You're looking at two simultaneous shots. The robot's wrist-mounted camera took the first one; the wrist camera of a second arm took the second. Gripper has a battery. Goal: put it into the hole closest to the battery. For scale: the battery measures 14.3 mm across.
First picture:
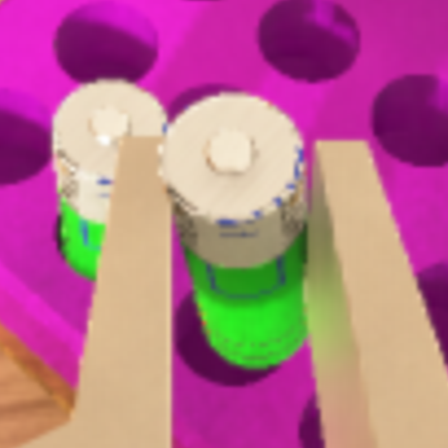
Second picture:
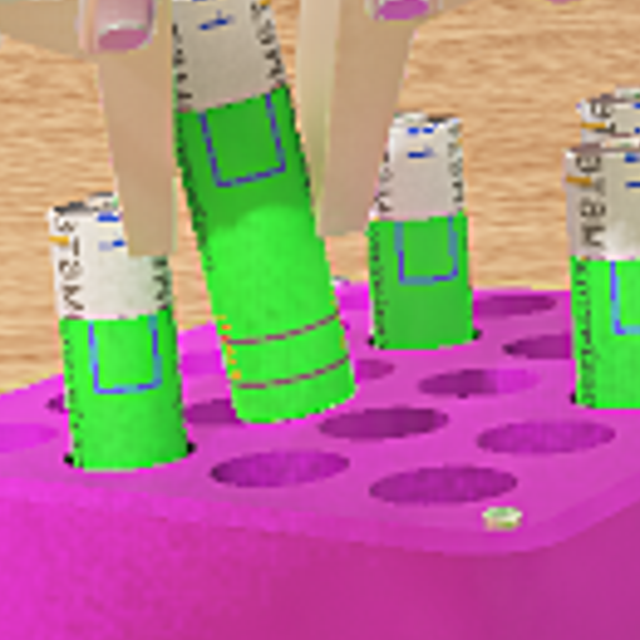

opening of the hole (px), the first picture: (232, 330)
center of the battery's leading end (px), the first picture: (257, 317)
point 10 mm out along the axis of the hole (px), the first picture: (238, 305)
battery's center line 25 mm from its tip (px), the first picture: (246, 248)
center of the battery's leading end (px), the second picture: (297, 404)
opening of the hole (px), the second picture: (278, 468)
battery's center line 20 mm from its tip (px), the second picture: (259, 240)
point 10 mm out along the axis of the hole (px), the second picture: (271, 385)
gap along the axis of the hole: 7.7 mm
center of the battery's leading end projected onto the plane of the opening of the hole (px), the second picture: (302, 467)
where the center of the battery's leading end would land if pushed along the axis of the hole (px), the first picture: (252, 335)
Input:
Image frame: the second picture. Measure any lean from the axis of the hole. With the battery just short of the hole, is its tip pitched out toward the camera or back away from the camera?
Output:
Back away from the camera
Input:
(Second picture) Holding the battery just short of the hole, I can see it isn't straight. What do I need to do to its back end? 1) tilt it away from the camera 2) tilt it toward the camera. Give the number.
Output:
1
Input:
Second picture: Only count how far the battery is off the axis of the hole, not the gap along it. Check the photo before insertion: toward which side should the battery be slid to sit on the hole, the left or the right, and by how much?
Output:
The left, 2.8 mm
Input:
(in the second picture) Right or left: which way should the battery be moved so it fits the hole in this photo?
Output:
left
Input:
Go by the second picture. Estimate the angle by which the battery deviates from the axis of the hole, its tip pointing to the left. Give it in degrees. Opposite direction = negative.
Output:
-8
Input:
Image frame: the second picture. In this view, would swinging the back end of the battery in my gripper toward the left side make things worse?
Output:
Yes
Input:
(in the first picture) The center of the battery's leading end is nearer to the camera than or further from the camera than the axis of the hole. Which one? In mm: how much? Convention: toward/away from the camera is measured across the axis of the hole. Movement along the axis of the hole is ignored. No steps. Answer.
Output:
0.2 mm nearer
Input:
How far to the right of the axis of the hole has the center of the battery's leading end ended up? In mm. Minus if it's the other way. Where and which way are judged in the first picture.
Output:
2.8
